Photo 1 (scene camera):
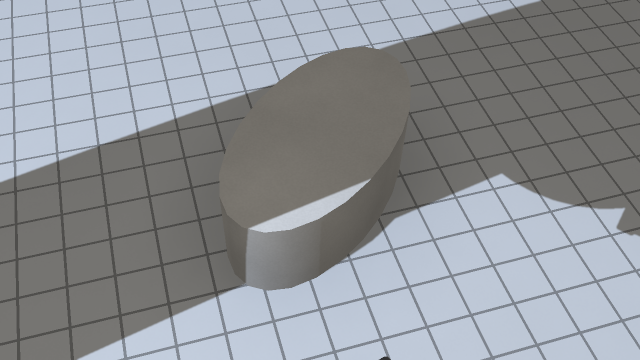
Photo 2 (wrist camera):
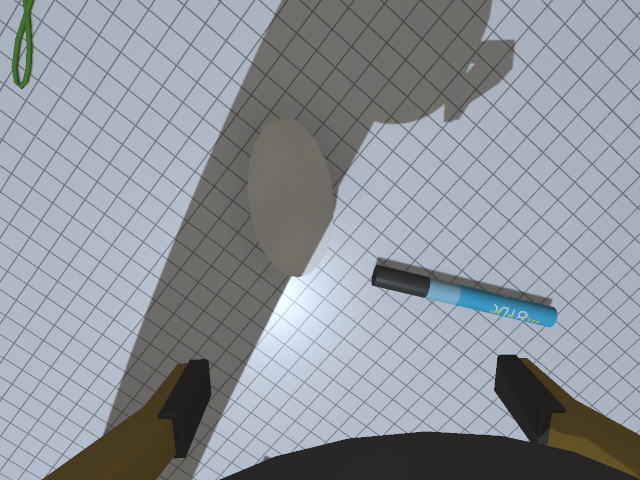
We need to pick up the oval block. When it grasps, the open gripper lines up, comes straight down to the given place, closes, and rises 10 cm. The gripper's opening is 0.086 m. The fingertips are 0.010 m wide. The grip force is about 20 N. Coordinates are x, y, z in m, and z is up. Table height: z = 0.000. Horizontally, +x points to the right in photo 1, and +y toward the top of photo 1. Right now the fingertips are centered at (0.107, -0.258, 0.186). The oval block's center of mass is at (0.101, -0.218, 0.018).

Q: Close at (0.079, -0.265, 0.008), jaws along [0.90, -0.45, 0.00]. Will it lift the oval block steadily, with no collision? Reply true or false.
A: false
